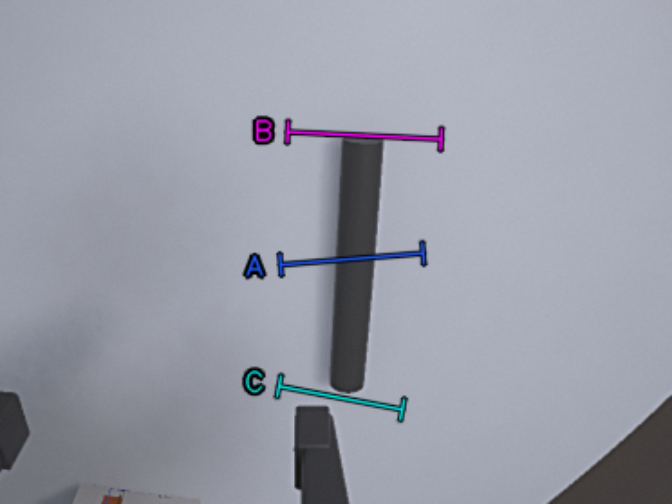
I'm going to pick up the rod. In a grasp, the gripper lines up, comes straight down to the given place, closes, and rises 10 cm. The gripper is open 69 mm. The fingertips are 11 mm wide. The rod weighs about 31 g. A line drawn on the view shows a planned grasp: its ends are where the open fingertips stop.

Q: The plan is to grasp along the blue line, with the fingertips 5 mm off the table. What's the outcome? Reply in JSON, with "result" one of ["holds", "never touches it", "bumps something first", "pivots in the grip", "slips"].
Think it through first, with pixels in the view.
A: Open fingertips: [280, 264] and [423, 253]
Way in: clear.
The fingers overlap it by 14 mm from their tips.
Width at the pads: 19 mm
Once gripped, the pads press on it about 5° from head-on.
Weight: about 31 g
Center of mass: [354, 272], 5 mm horizontally from the middle of where it's gripped
The pads can hold that.
Answer: {"result": "holds"}
